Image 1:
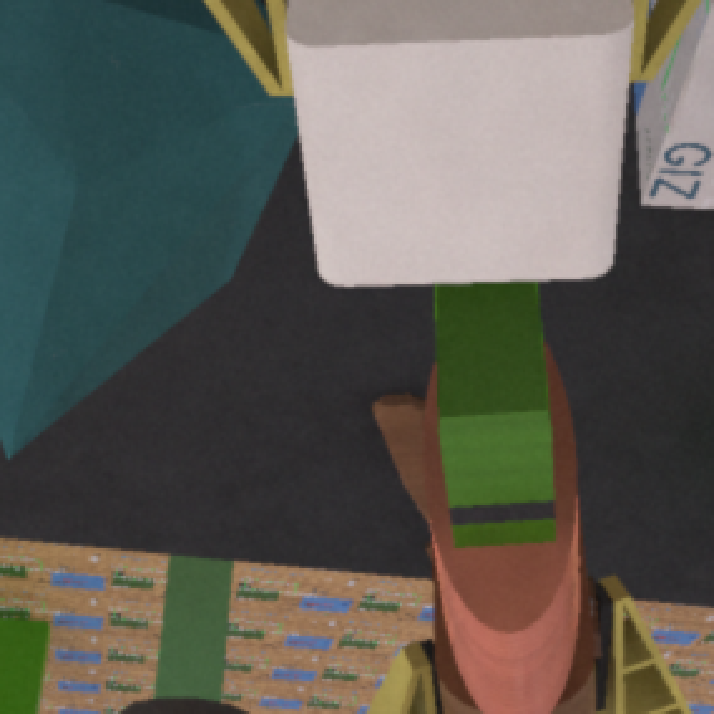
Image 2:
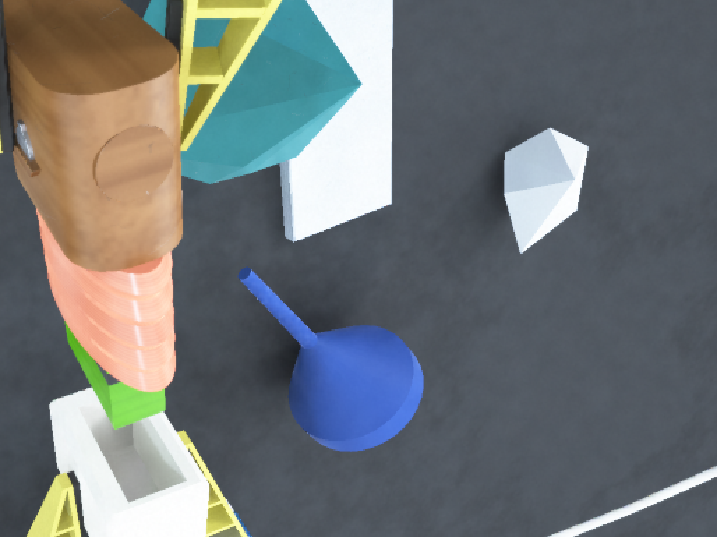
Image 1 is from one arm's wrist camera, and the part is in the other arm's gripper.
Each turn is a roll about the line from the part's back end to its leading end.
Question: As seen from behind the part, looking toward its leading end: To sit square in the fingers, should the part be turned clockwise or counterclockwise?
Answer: clockwise
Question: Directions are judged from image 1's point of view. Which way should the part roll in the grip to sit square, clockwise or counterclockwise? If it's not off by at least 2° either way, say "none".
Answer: counterclockwise
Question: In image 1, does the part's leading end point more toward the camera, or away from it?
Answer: toward
